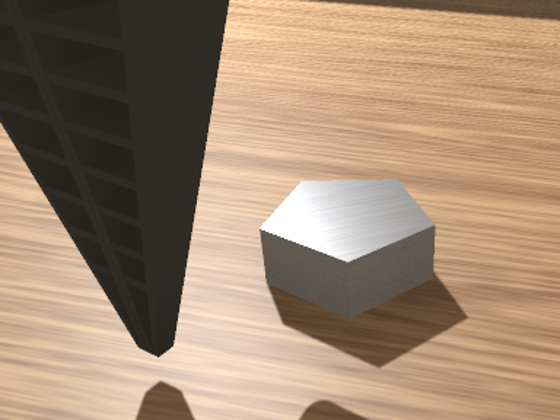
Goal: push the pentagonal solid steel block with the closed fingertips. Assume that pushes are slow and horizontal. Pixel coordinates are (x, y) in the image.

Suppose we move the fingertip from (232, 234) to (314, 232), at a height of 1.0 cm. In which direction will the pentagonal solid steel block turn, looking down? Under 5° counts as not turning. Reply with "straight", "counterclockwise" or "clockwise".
clockwise
